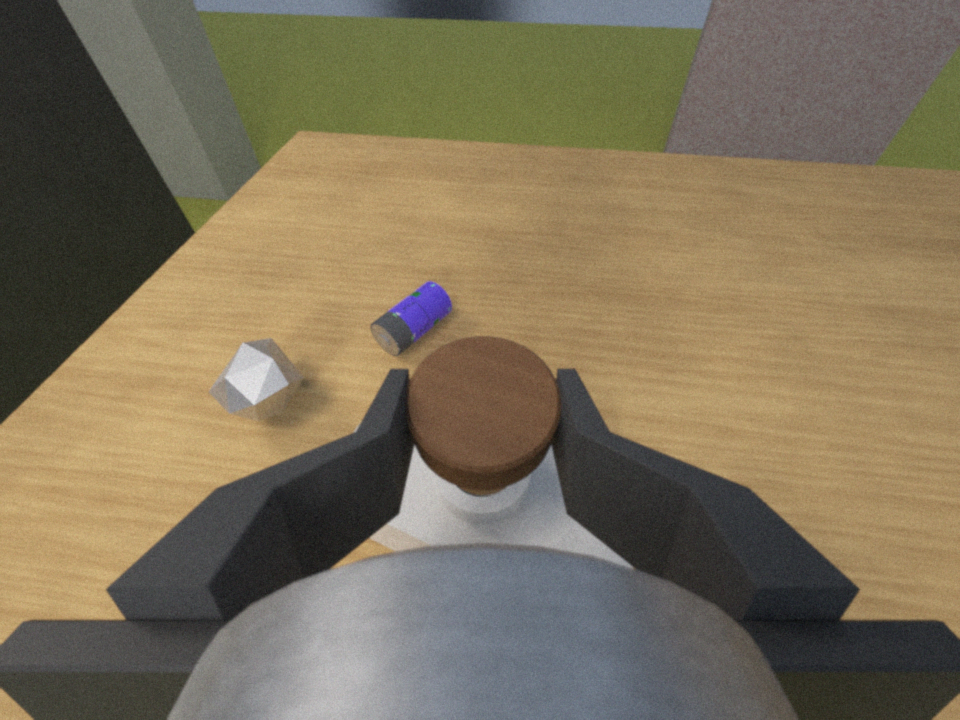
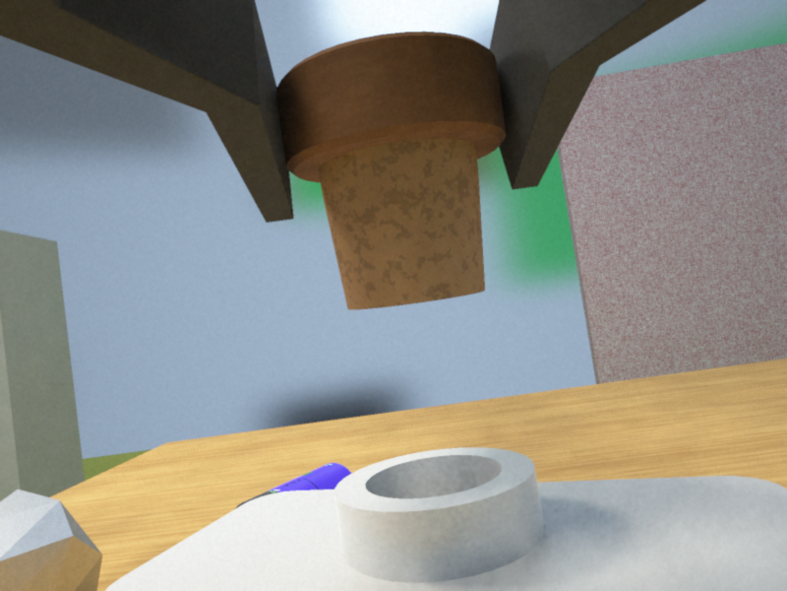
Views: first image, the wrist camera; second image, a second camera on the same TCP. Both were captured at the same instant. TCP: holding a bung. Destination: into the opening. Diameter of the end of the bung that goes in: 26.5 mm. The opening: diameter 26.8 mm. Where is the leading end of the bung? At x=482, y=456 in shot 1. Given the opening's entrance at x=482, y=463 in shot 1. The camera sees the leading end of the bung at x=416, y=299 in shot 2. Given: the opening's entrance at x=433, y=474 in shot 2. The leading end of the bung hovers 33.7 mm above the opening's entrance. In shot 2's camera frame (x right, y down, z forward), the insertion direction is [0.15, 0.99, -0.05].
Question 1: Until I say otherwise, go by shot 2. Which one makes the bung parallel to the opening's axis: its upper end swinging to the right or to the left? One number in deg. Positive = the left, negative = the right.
0.5

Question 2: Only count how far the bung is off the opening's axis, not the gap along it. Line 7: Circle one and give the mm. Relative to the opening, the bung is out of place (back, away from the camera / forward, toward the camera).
Forward, toward the camera, 14 mm

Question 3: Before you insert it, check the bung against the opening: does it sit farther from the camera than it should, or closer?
Closer

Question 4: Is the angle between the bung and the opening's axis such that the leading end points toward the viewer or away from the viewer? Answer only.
Away
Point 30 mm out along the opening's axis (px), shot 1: x=482, y=423
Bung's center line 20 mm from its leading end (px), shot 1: x=482, y=428
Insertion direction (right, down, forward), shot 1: [0.00, 0.65, 0.76]
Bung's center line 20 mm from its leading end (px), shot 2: x=399, y=183
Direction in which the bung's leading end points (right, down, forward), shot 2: [0.14, 0.99, 0.04]
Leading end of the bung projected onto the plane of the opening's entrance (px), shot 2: x=445, y=496
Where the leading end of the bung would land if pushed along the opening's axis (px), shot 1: x=482, y=499

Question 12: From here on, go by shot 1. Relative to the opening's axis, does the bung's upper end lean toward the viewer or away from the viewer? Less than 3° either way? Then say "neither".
Toward

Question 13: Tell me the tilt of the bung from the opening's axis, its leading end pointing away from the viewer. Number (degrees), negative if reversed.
5.0
